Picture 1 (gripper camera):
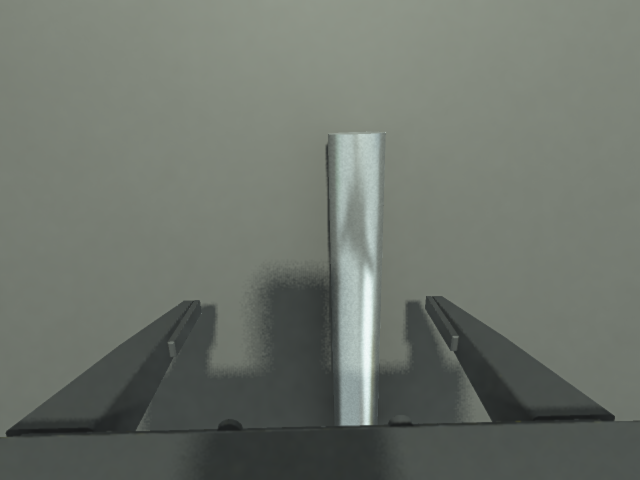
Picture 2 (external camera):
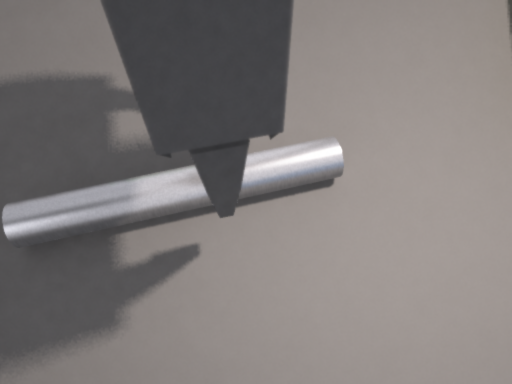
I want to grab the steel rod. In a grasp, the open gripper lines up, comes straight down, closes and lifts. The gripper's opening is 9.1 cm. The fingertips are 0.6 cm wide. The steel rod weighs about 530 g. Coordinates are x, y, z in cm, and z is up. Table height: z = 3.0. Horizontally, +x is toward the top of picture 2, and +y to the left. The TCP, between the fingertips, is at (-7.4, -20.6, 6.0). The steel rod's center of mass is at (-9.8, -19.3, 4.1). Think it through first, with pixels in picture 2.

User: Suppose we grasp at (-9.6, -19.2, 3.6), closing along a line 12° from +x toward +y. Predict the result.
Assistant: Open fingertips: (174, 128) and (192, 270)
Their height above the table: 0.6 cm
Way in: clear.
The fingers overlap it by 1.7 cm from their tips.
Width at the pads: 2.2 cm
Once gripped, the pads press on it head-on.
Weight: about 530 g
Center of mass: (183, 189), 0.1 cm horizontally from the middle of where it's gripped
The pads can hold that.
Answer: It's held firmly, and lifts cleanly.
